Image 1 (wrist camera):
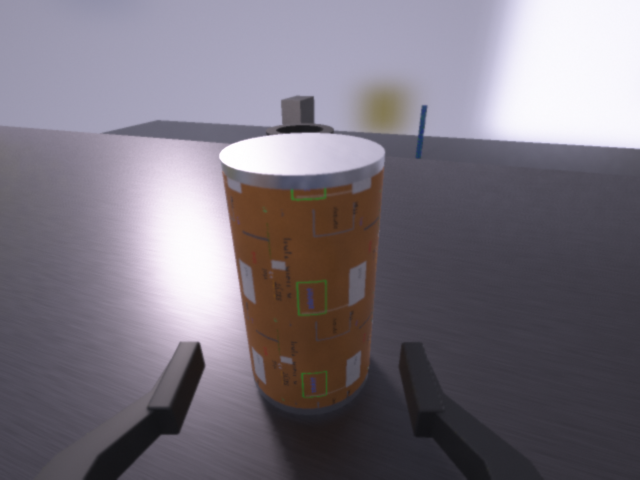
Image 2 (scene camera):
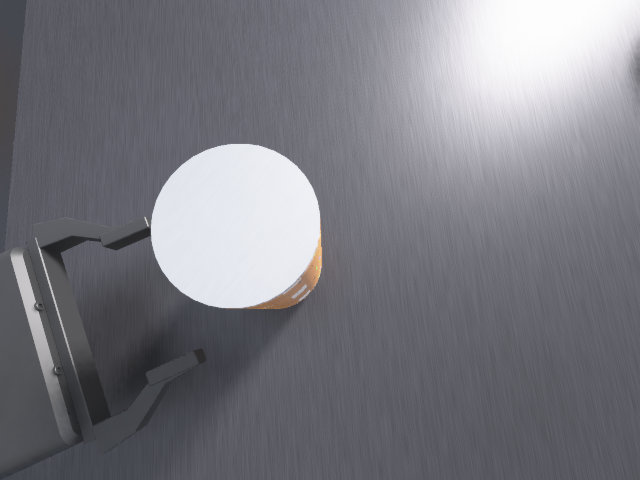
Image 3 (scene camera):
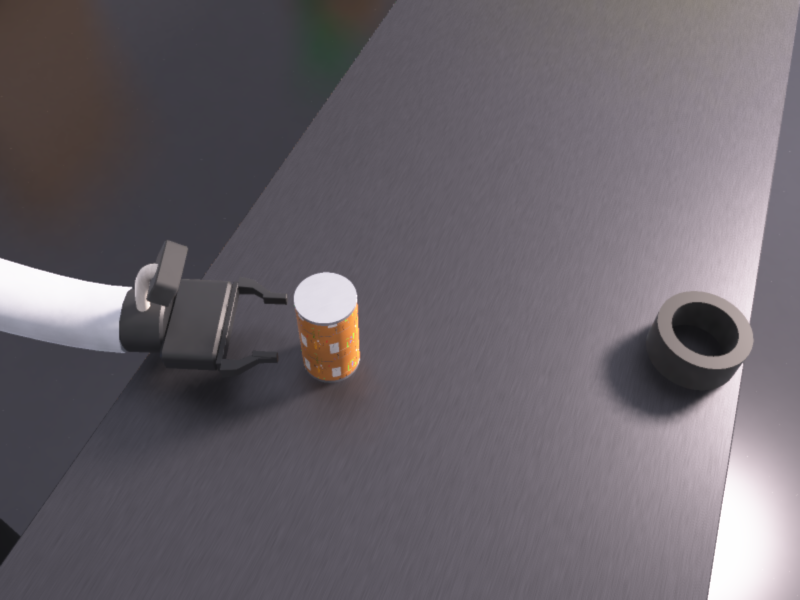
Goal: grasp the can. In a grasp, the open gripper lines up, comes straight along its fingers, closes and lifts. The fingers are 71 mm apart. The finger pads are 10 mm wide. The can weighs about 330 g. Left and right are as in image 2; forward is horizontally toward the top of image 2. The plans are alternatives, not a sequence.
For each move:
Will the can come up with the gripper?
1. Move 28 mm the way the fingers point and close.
No
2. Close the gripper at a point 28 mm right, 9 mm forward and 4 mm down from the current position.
No
